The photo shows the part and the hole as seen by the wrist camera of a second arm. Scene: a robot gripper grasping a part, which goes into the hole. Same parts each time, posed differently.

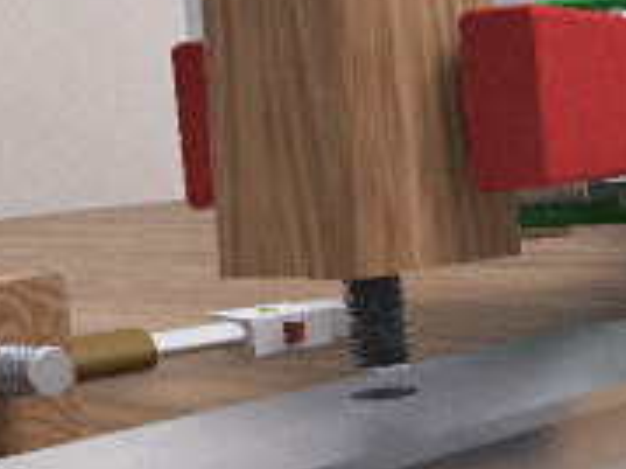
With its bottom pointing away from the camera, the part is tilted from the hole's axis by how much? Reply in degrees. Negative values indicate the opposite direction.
-1.1
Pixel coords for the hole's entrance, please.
(385, 393)

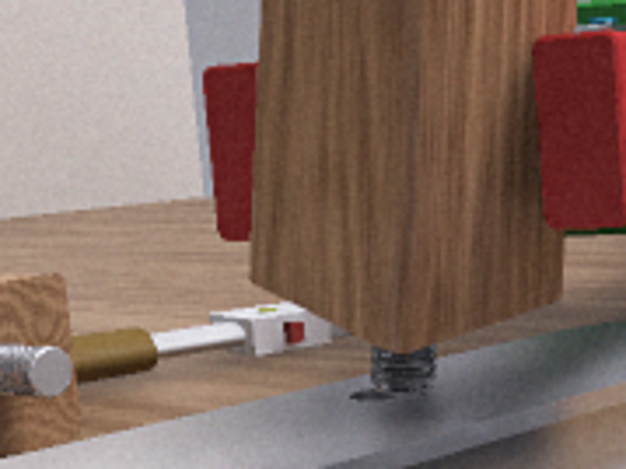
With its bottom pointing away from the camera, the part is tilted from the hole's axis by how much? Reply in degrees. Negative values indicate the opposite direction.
+16.4
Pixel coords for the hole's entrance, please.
(385, 393)

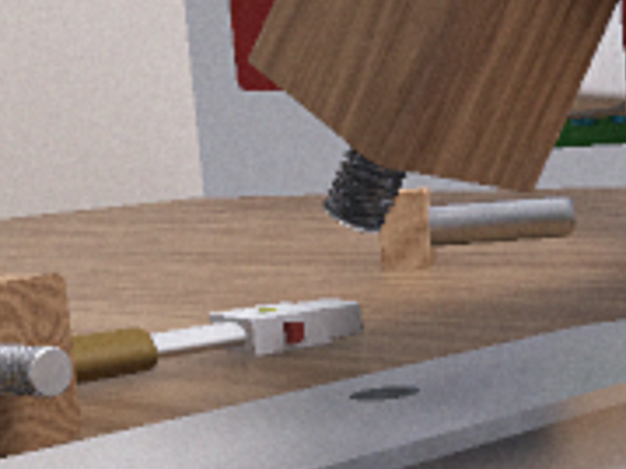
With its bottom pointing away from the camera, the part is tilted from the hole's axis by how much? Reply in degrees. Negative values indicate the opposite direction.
+16.2
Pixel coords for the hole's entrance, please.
(385, 393)

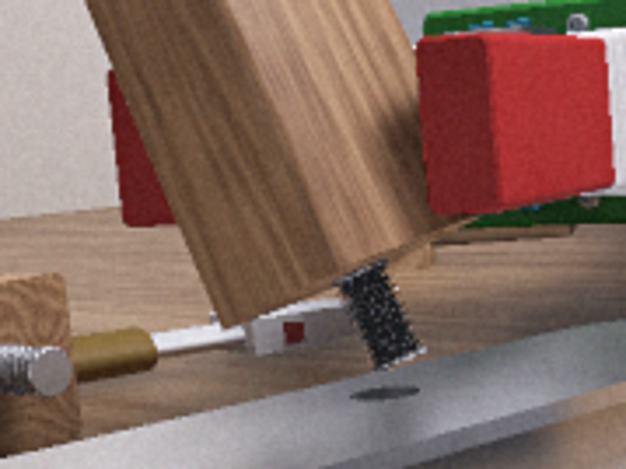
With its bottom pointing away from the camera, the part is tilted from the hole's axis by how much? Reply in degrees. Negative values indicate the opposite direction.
-8.5
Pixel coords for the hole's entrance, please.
(385, 393)
